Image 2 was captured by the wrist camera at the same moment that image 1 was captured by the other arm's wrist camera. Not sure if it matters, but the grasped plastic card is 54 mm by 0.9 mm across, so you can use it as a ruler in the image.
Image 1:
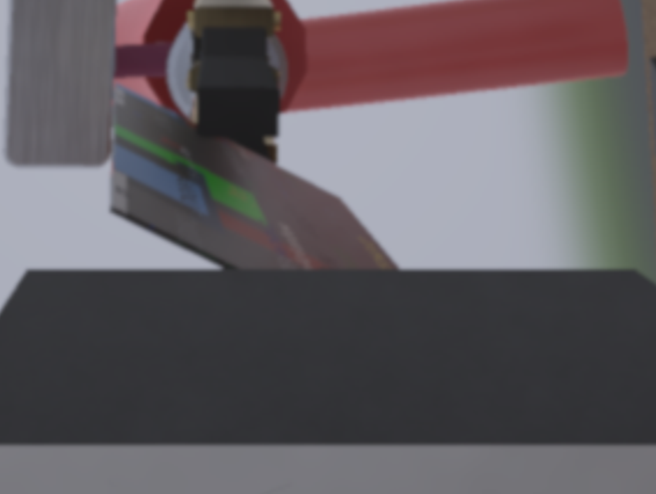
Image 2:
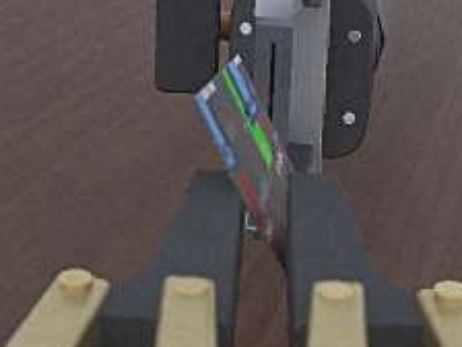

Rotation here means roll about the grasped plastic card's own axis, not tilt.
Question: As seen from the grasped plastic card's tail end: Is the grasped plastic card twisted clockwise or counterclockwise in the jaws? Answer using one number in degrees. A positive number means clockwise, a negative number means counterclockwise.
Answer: -27.5

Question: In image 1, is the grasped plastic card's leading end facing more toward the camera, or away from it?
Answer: toward

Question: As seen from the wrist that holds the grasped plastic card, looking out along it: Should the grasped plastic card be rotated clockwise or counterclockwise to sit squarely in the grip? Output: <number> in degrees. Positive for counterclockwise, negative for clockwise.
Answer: -27.5

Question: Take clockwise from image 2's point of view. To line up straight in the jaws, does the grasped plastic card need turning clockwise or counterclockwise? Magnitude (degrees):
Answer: clockwise, 27.5 deg
